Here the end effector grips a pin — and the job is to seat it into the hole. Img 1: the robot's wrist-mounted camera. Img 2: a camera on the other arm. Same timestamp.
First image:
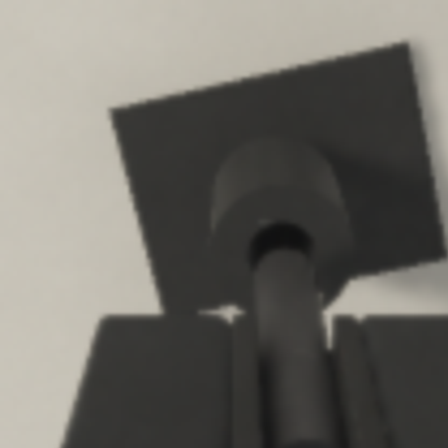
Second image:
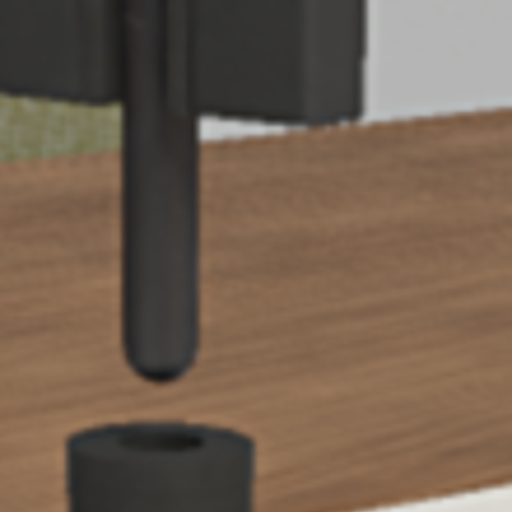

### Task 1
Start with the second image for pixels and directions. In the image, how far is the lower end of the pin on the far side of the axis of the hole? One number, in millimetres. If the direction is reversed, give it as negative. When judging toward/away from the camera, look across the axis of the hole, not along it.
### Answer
0.0
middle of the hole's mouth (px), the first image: [282, 255]
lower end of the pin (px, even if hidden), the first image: [284, 270]
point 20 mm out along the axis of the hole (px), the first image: [289, 317]
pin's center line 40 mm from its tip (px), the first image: [302, 430]
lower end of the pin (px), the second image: [160, 382]
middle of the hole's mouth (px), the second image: [160, 441]
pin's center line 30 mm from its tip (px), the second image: [160, 40]
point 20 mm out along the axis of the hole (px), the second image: [160, 219]
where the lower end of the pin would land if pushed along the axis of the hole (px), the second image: [160, 441]
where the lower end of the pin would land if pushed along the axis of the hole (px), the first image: [282, 255]
